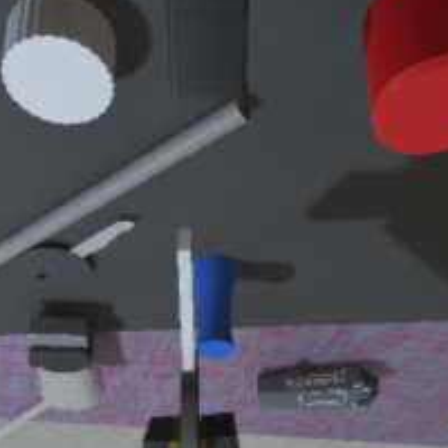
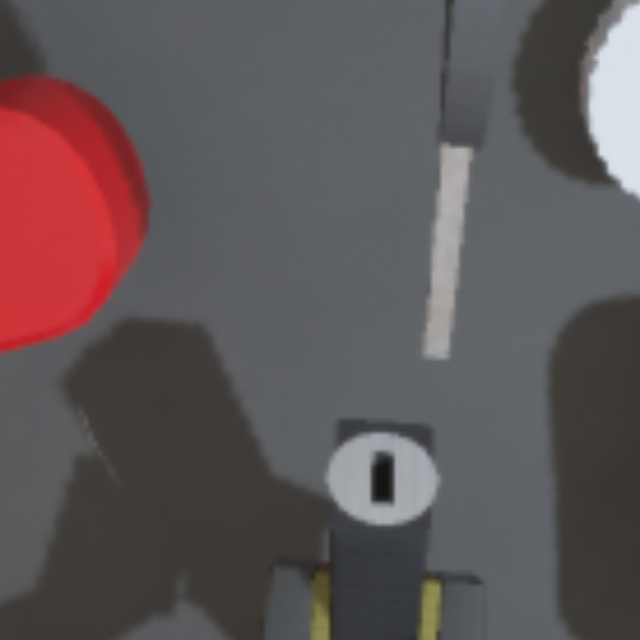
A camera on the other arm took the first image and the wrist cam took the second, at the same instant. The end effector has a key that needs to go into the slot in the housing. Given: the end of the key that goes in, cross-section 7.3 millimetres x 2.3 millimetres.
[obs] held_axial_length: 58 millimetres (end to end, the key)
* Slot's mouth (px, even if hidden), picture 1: (208, 85)
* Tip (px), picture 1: (184, 227)
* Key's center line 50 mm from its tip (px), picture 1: (191, 433)
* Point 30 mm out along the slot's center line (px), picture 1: (210, 254)
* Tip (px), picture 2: (435, 349)
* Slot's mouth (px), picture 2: (382, 478)
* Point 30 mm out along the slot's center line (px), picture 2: (392, 293)
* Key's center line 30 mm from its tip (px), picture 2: (460, 95)
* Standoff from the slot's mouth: 24.1 mm
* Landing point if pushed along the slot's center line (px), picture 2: (421, 490)
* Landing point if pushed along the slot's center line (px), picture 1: (179, 86)
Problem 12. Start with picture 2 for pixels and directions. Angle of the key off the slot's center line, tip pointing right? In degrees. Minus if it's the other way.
0
